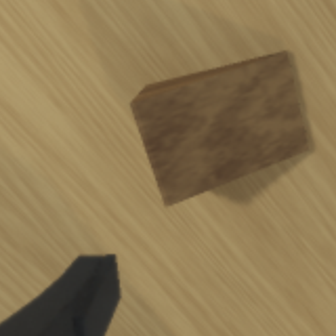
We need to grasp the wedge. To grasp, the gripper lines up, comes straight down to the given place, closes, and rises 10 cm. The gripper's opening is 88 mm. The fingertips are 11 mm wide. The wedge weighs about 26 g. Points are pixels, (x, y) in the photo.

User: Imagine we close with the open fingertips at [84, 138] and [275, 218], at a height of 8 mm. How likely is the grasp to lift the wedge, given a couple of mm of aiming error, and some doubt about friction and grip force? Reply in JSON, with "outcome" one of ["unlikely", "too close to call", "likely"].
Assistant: {"outcome": "unlikely"}
